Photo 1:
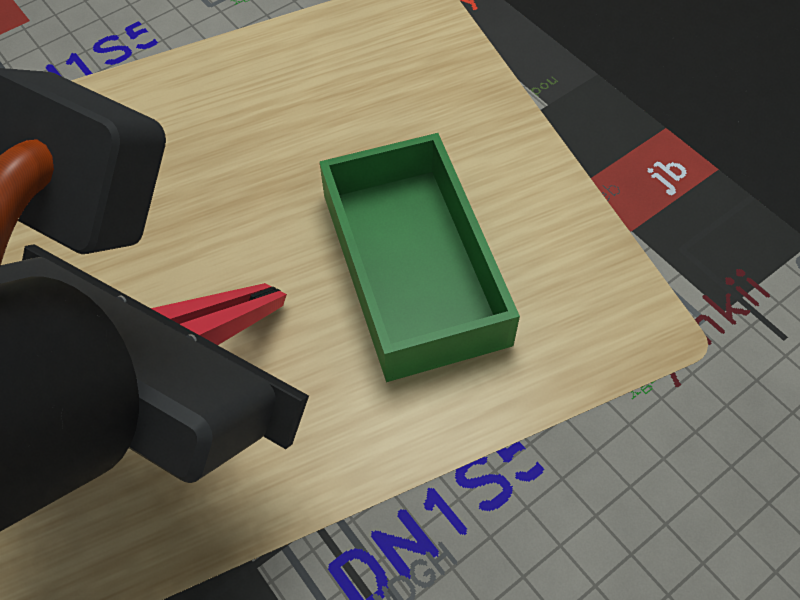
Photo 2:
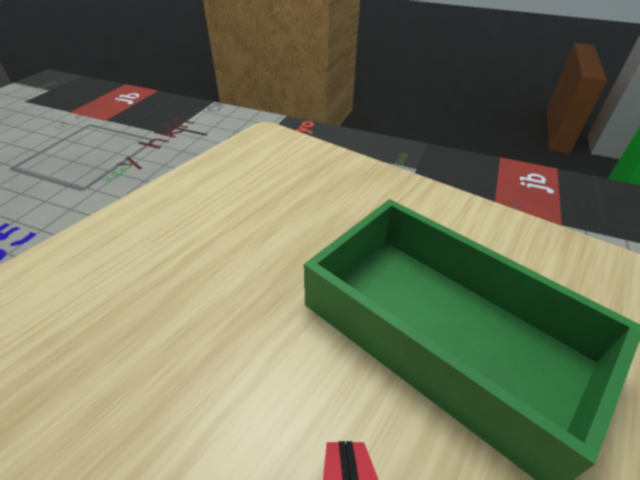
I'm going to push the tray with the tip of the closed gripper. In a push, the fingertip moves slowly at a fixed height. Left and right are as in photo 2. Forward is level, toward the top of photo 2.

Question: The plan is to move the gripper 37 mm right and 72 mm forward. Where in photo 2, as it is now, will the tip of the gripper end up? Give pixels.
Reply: [416, 286]

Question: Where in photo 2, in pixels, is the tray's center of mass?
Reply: [451, 320]

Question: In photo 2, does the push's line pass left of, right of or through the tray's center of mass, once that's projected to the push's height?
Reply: Left of it

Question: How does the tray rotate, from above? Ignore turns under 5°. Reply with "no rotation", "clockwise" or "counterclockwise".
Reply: clockwise

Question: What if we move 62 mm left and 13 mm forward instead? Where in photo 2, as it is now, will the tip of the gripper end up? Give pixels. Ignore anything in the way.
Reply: [170, 411]

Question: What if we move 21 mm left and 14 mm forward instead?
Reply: [284, 407]
